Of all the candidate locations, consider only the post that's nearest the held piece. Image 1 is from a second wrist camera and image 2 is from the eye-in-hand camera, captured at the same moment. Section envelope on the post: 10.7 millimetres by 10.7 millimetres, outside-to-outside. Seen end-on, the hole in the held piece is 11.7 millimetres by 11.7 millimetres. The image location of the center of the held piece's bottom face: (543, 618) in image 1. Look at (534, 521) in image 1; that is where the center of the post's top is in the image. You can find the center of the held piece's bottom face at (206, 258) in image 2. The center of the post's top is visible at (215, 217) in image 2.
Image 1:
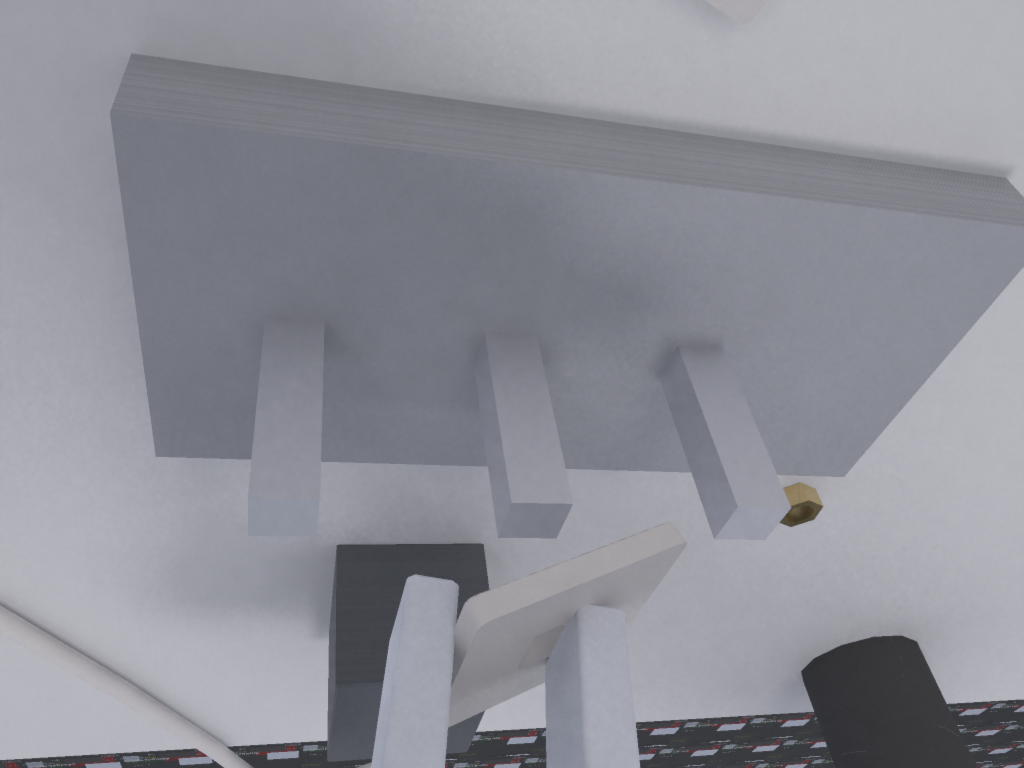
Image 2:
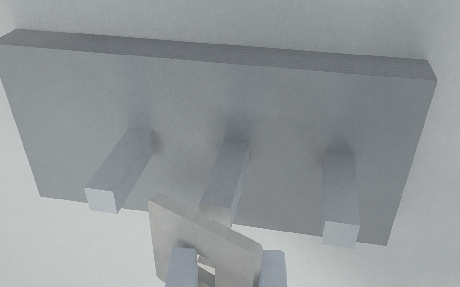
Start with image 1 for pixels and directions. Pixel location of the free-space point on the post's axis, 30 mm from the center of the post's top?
(565, 695)
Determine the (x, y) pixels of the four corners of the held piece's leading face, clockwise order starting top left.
(465, 598), (674, 517), (598, 632), (418, 712)
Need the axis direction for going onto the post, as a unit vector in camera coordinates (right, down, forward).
[-0.13, -0.74, 0.66]
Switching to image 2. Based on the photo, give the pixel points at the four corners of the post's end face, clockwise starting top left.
(199, 203), (230, 207), (230, 230), (200, 226)
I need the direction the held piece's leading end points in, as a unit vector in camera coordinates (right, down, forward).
[0.54, -0.48, 0.69]
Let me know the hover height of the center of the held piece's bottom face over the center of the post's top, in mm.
17.7
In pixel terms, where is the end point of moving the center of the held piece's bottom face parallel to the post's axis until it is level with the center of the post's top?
(219, 217)
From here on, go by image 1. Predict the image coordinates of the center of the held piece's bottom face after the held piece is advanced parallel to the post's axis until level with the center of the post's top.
(526, 521)
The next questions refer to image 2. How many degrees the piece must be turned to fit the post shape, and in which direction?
2° counterclockwise
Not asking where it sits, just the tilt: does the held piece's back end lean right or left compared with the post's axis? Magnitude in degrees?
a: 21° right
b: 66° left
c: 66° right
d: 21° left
d
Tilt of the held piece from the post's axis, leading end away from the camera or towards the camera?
towards
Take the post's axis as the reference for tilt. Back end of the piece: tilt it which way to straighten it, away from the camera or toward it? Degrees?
Toward the camera, 5°
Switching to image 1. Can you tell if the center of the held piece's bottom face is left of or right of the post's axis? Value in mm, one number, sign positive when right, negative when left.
-1.4
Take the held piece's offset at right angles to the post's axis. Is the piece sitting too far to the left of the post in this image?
Yes
